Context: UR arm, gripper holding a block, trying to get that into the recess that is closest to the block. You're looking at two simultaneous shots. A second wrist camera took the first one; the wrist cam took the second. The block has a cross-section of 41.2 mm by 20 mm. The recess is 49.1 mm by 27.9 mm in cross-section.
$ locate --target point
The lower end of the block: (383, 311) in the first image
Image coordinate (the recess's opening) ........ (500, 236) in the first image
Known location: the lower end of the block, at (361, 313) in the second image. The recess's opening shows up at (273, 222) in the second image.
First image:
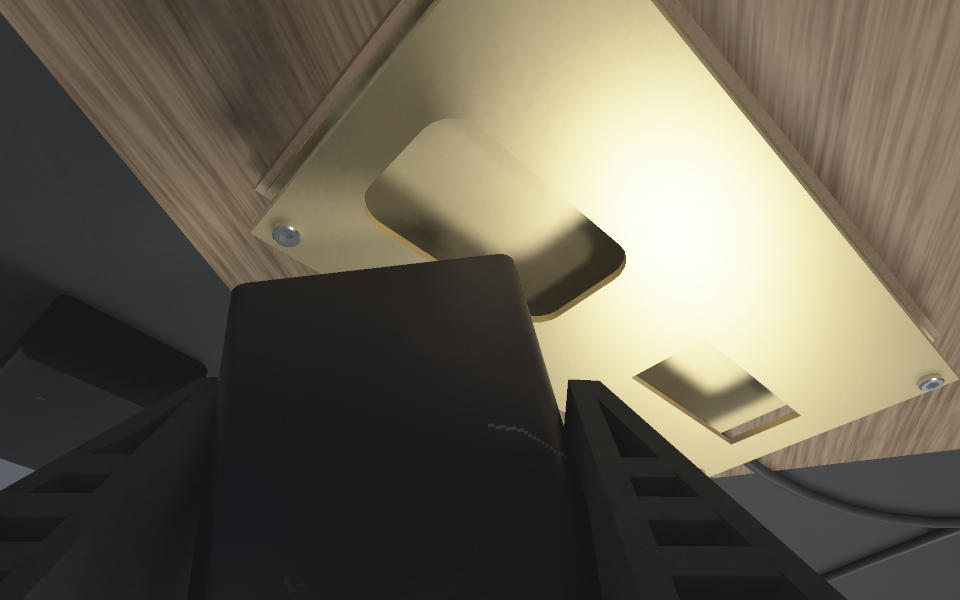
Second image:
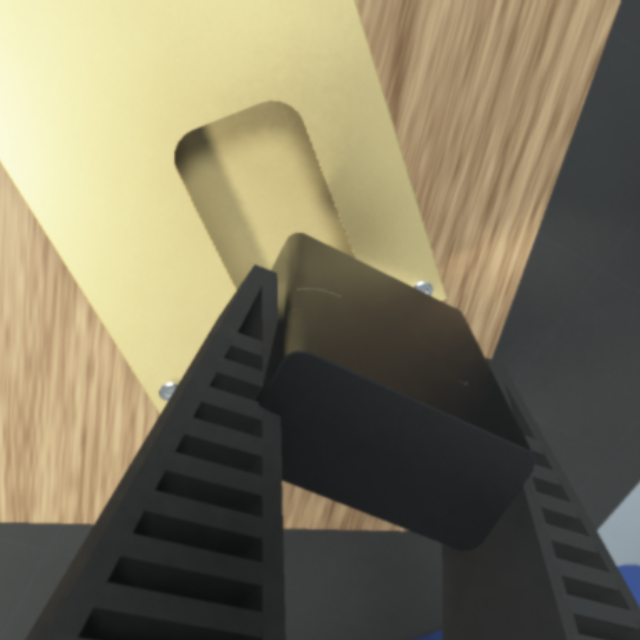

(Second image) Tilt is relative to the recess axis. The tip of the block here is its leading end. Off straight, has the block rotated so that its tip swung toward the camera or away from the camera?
Away from the camera

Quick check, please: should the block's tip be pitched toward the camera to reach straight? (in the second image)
Yes

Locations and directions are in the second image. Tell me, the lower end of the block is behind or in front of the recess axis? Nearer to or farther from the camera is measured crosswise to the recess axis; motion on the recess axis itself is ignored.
Behind

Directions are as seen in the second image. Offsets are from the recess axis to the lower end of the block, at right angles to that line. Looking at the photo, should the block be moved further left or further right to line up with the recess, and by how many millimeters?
Further left, 11.1 mm

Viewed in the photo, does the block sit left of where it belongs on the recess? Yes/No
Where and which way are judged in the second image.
No

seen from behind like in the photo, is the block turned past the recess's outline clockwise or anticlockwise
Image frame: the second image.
anticlockwise

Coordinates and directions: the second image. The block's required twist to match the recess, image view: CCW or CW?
CW

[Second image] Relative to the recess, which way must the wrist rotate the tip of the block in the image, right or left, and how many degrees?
Left, 5 degrees

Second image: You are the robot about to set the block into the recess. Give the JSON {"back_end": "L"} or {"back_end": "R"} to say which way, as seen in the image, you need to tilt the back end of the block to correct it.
{"back_end": "R"}
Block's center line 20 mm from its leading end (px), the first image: (392, 424)
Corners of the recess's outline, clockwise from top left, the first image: (449, 101), (640, 262), (536, 331), (348, 208)
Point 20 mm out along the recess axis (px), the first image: (503, 315)
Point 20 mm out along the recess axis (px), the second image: (284, 261)
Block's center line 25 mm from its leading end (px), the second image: (371, 365)
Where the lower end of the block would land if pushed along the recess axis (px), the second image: (341, 266)
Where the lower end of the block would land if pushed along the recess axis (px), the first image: (397, 222)

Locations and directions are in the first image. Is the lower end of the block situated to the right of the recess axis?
No

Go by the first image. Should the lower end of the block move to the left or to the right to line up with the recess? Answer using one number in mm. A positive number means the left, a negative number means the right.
-19.1

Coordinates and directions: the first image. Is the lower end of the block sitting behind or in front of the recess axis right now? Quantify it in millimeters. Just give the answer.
1.8 mm in front
